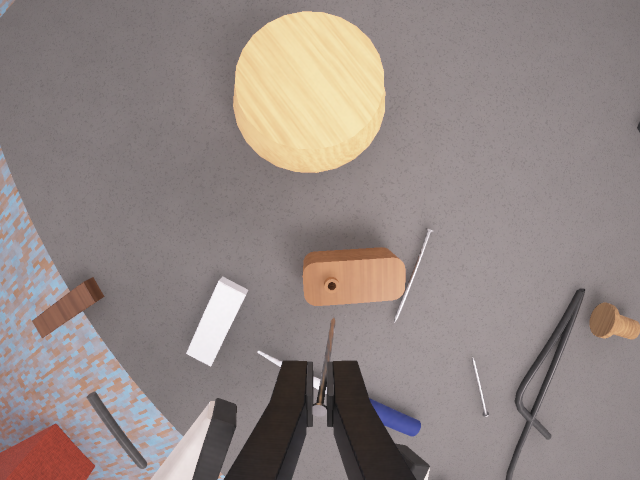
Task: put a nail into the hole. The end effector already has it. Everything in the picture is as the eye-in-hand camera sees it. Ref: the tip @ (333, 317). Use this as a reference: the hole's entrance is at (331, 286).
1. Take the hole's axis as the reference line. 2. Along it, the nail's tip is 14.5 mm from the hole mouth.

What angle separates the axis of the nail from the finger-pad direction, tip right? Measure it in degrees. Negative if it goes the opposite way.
6
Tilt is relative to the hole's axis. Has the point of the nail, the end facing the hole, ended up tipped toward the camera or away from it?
Toward the camera
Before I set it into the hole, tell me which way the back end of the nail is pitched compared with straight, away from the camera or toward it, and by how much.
Away from the camera by 5°
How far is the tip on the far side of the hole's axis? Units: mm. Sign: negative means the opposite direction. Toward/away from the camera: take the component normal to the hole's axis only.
10
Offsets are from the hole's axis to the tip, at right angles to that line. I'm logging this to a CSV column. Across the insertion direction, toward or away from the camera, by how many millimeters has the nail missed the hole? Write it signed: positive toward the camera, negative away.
-10
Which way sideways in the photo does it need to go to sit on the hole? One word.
right
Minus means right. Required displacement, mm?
-2 mm
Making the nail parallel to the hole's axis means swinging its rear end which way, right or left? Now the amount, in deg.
9 deg right
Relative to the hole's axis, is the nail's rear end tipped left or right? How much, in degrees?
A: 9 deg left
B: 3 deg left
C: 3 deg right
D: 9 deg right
A
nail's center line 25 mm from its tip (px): (329, 348)
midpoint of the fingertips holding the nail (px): (319, 378)
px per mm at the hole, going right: 2.0
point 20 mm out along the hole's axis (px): (335, 300)
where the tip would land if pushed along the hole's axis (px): (331, 306)
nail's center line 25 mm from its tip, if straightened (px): (338, 342)
